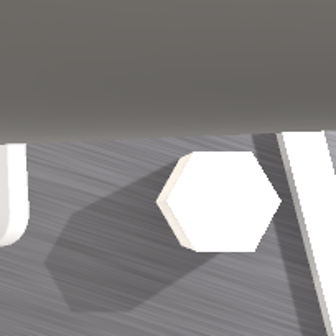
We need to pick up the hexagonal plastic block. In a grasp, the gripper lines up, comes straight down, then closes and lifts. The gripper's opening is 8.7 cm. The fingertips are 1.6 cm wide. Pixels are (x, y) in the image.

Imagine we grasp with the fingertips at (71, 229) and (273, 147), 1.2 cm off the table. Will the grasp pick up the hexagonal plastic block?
Yes
